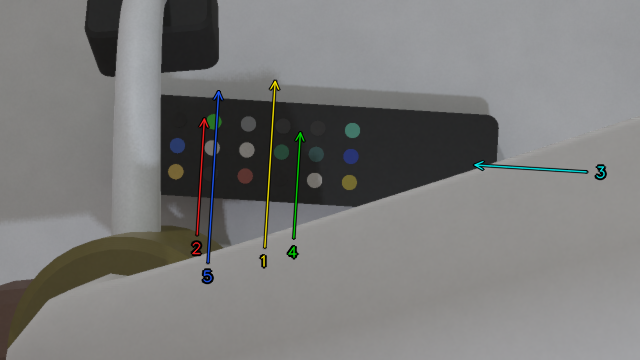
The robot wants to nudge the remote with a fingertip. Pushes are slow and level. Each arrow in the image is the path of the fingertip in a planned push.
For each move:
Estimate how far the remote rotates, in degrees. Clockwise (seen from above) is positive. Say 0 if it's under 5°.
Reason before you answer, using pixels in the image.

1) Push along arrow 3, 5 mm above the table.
Center of mass: (307, 154)
Path: (586, 171) to (475, 164)
The line of the push goes through the center of mass.
That leaves almost no lever to turn it.
Answer: 0
